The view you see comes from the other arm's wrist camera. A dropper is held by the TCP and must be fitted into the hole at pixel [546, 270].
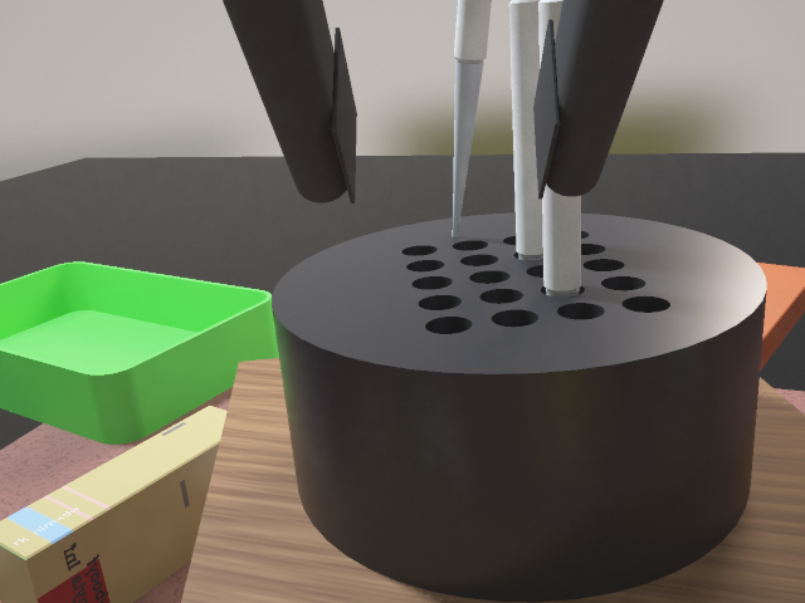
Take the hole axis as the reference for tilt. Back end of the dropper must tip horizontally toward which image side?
Left

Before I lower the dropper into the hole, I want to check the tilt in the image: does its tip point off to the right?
No

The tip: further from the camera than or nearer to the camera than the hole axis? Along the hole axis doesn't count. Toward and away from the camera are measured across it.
Further

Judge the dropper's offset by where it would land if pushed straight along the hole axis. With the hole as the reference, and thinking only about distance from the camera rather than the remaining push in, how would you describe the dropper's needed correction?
Closer to the camera

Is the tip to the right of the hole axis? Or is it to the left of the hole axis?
Left

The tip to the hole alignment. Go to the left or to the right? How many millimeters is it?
21 mm right

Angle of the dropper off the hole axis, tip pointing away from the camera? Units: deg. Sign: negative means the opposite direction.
6

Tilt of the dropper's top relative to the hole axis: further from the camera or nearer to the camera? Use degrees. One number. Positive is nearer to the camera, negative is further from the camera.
6

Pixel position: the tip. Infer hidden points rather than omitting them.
(454, 236)

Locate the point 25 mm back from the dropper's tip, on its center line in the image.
(463, 139)

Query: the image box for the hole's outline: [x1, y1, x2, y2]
[526, 264, 567, 277]

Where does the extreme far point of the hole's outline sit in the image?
(545, 264)

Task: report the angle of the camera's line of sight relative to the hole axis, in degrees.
72

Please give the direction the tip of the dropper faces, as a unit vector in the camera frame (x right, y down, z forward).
[-0.04, 0.89, 0.46]

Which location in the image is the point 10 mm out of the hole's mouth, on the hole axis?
(546, 226)

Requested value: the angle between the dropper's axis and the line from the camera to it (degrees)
68

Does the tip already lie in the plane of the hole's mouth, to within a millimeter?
Yes

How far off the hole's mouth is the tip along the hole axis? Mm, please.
0 mm

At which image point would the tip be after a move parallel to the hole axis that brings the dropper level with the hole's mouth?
(455, 237)
